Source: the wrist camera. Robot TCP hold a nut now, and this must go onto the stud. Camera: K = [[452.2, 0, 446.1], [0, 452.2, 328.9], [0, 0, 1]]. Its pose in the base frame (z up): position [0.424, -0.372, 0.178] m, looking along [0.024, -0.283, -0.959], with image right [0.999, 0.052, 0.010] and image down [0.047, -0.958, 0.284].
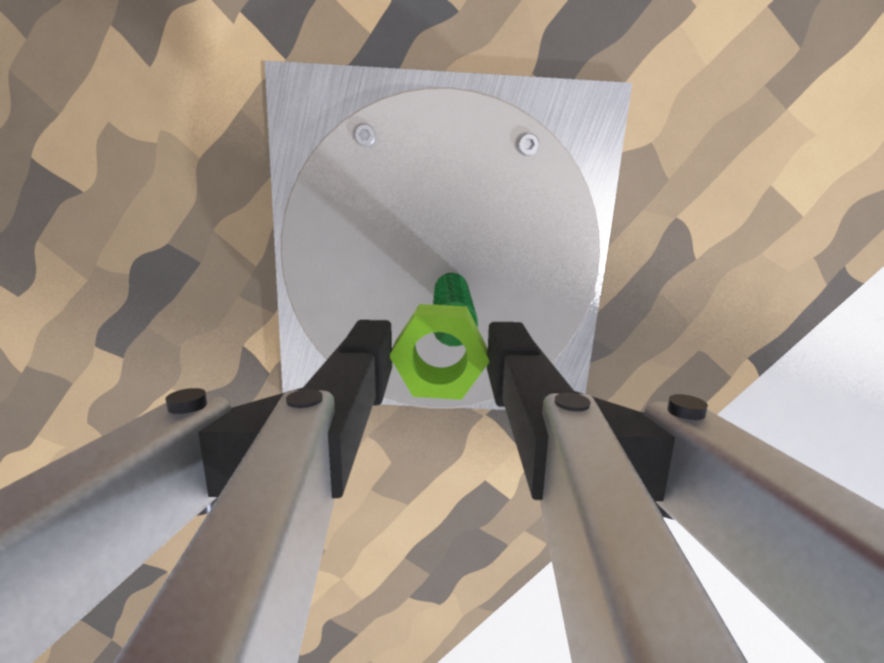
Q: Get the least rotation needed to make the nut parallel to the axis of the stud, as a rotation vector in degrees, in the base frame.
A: [-1, 2, 0]
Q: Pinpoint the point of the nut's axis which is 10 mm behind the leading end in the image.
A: [439, 358]
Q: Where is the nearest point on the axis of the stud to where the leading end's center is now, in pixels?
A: [455, 329]
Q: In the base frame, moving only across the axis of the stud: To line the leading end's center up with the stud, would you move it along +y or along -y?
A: +y
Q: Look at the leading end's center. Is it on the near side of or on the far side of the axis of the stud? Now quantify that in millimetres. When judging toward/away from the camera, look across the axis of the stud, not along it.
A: 3.3 mm to the far side
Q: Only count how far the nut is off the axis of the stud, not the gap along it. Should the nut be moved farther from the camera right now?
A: No
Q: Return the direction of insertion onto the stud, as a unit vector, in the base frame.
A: [0.00, 0.00, -1.00]
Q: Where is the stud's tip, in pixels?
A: [455, 325]
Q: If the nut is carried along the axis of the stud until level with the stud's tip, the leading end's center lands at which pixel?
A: [441, 338]
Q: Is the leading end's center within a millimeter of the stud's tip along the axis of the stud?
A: no
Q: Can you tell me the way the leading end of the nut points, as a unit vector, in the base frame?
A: [0.04, 0.02, -1.00]
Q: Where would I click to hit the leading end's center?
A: [441, 343]
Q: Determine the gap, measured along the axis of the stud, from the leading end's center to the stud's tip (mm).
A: 4.1
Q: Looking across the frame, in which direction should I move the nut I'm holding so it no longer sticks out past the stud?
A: To the right.
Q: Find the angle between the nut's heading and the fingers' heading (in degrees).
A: 2
